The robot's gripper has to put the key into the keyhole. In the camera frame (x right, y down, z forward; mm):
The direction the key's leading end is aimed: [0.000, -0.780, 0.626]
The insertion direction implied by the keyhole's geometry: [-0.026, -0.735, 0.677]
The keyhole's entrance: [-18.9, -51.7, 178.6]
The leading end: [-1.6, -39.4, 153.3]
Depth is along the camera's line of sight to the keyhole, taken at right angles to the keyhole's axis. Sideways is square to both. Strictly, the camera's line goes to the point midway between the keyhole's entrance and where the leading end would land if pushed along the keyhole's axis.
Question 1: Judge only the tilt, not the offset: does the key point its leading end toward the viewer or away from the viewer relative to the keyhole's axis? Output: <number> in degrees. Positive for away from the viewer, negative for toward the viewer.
-4
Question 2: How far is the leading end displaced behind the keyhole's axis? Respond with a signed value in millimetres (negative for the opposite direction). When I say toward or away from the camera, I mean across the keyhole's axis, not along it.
-11.5
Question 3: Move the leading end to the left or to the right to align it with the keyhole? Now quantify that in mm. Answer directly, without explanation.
left, 15.8 mm
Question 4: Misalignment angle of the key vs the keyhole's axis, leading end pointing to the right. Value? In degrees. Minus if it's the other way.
1
